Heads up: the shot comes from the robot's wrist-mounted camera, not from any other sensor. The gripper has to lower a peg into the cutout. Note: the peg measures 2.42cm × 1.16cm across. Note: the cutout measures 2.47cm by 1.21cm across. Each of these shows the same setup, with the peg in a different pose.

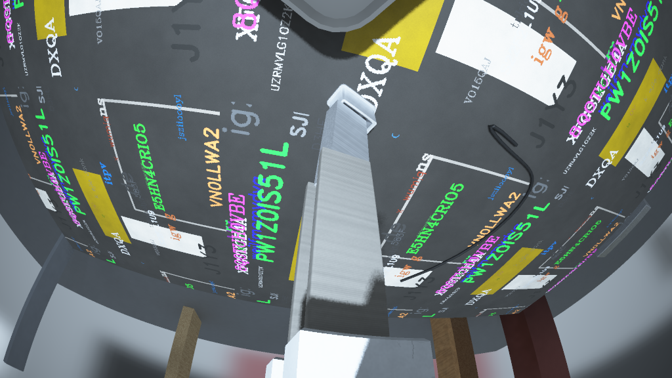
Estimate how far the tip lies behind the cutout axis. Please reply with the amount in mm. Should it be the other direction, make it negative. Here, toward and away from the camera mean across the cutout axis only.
-4

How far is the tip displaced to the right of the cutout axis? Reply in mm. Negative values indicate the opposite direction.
-4

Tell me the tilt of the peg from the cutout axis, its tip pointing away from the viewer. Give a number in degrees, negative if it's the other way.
0
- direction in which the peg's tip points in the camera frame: [0.05, -0.68, 0.73]

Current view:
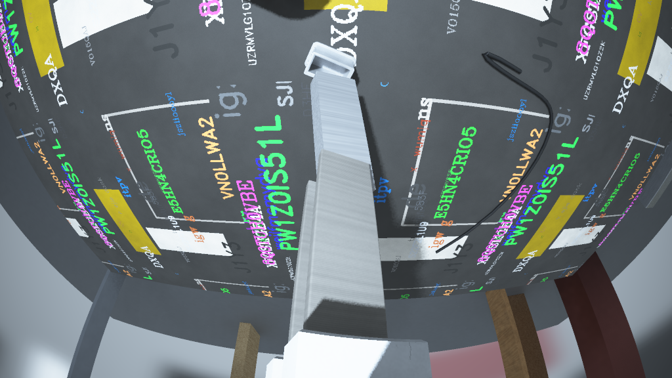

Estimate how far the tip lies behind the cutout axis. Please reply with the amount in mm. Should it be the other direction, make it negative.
1

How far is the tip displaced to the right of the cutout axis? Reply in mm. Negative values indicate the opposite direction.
3

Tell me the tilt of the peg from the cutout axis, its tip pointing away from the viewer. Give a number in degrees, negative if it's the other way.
-24
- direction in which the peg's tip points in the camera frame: [-0.10, -0.91, 0.40]

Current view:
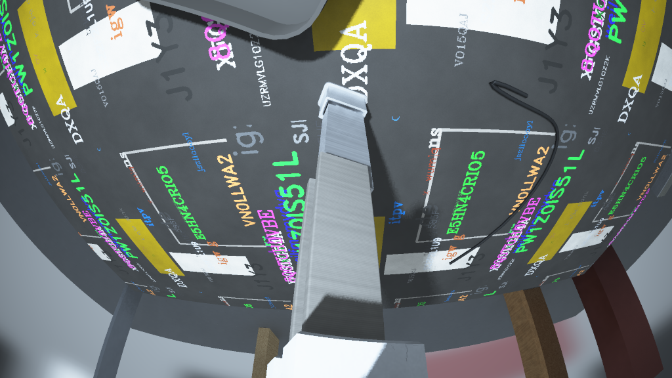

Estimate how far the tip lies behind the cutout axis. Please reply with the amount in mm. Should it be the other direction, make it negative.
0

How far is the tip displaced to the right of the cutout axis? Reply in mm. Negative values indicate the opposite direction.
0

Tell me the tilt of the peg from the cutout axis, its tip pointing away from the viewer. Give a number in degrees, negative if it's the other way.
0
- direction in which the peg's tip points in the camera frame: [0.01, -0.67, 0.74]

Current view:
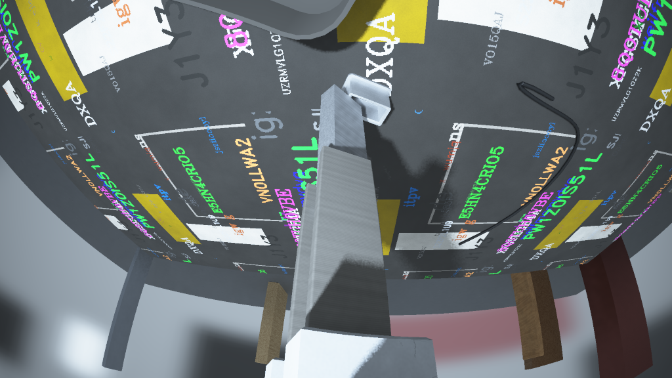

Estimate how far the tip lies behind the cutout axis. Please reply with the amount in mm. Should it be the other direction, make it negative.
-7

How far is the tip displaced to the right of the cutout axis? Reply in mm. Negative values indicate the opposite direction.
-16

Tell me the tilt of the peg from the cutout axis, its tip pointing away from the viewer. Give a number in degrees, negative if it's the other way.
-1
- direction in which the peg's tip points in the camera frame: [-0.01, -0.80, 0.60]

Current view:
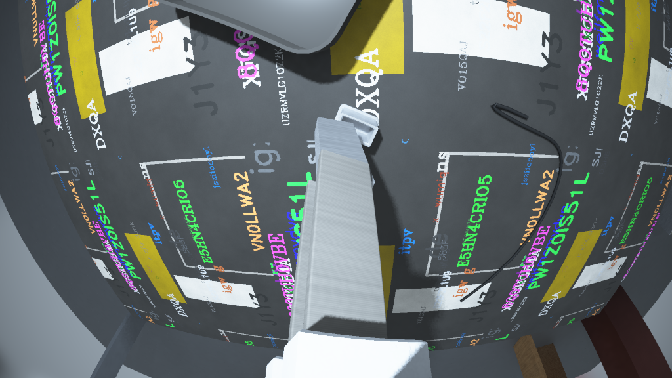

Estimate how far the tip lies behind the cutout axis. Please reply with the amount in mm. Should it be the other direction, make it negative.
-4

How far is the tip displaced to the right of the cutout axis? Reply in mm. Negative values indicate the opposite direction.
-16

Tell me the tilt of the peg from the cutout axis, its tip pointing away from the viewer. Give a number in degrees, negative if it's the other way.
-5
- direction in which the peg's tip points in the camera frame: [-0.08, -0.57, 0.82]
